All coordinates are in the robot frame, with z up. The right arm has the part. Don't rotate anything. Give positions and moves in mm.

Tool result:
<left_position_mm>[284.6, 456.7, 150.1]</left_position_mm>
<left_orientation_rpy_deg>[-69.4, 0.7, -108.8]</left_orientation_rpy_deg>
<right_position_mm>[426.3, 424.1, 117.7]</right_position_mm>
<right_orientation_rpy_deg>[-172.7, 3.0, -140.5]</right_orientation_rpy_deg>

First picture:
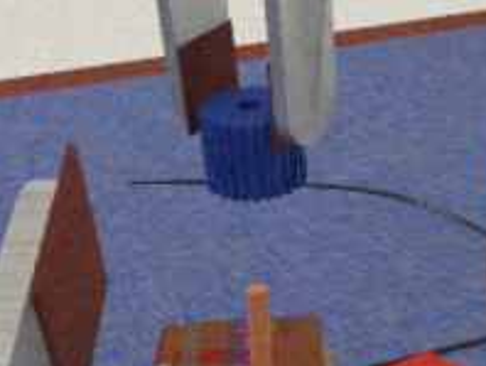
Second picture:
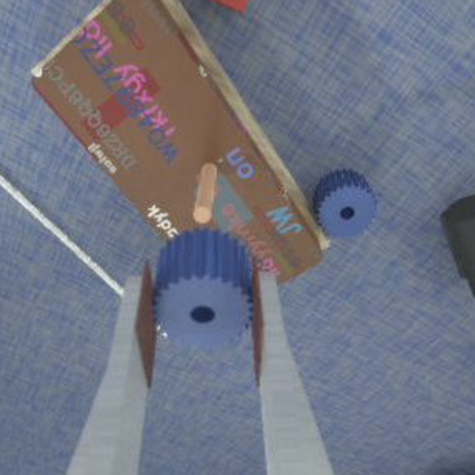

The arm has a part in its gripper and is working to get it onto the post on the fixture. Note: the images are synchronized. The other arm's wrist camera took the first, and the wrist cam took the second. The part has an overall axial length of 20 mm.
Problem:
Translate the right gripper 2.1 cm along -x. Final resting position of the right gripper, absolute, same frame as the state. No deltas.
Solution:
[405.3, 424.1, 117.7]
